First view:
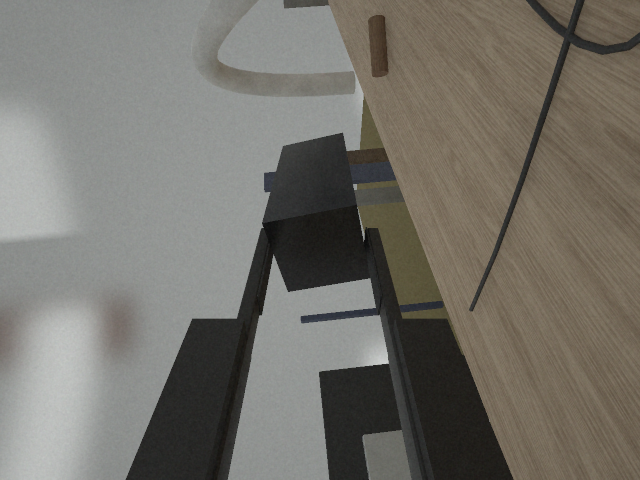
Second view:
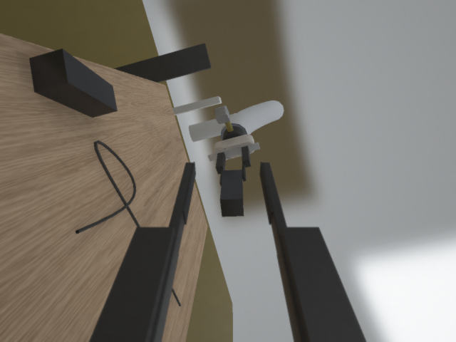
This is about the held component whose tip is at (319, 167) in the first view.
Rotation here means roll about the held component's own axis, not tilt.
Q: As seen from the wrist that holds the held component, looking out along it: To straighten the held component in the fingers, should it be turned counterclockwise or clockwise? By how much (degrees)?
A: 13 degrees clockwise
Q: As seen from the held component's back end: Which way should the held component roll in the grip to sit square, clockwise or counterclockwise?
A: clockwise
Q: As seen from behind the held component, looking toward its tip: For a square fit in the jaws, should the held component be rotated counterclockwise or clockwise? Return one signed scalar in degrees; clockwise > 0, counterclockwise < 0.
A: 13
